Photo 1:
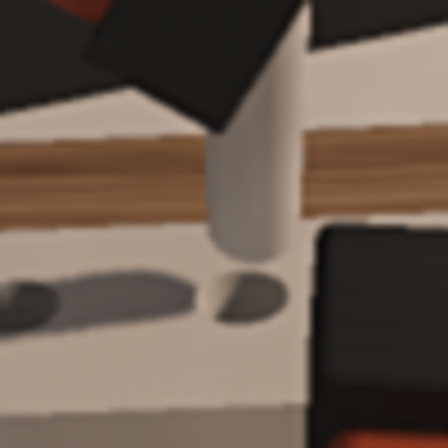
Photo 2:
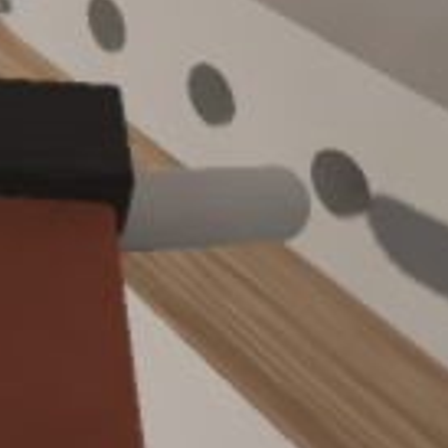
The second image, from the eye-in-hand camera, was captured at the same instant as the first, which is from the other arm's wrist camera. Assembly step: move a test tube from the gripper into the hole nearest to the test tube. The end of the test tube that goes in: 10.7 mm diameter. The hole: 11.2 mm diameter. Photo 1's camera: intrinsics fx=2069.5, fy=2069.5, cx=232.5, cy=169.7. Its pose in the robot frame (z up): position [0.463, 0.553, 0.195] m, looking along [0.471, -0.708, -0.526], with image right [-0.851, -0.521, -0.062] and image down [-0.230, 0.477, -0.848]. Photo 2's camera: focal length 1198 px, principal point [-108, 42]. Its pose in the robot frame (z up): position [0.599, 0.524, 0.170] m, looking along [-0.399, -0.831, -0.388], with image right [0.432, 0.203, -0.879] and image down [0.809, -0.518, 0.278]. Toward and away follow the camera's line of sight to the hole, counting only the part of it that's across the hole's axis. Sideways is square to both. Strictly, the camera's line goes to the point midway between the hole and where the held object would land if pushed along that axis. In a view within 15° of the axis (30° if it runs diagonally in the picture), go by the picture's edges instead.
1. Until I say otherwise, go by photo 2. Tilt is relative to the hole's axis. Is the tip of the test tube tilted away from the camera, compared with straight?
Yes
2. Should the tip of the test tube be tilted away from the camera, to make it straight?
No
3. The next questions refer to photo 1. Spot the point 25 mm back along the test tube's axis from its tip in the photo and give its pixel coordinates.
[256, 87]
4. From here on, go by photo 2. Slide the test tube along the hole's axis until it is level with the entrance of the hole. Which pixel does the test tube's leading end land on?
[330, 183]
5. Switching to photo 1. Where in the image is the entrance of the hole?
[242, 297]
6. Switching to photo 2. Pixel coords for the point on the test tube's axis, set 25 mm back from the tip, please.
[146, 210]
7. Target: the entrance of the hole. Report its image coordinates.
[340, 185]
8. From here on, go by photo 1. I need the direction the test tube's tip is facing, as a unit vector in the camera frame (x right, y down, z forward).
[-0.01, 0.65, 0.76]
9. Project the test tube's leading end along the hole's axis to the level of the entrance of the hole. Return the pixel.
[257, 293]
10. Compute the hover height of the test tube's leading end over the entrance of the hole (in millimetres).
8.8 mm
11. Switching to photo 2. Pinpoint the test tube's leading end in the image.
[284, 203]
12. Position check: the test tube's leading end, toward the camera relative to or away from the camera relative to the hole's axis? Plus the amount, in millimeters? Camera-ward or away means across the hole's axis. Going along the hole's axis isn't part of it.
Away, 1.7 mm
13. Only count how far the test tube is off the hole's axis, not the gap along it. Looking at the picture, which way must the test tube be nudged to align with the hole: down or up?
Down
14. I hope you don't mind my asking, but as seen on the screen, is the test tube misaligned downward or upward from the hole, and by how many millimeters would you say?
Upward, 0.9 mm
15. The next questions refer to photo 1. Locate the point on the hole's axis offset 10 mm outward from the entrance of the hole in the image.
[237, 227]
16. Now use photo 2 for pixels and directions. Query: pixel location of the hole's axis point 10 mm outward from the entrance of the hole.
[287, 208]
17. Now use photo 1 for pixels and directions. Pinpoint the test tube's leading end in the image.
[252, 231]
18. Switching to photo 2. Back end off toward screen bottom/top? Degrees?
Toward screen top, 15°
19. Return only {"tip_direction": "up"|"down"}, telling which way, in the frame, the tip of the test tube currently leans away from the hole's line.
{"tip_direction": "down"}
